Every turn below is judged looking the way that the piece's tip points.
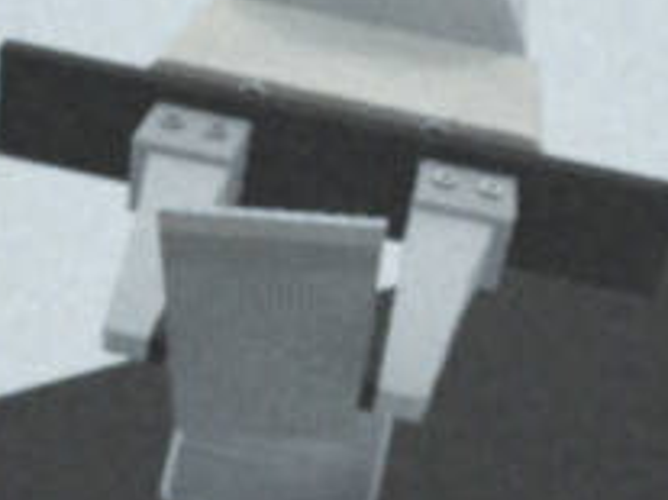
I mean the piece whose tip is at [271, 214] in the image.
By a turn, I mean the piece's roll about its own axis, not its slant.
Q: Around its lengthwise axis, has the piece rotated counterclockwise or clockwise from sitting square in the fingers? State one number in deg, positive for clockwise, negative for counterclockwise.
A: 8
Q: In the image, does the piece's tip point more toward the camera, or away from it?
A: Toward
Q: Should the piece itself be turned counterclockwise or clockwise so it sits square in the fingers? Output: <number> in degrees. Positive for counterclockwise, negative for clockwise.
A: 8
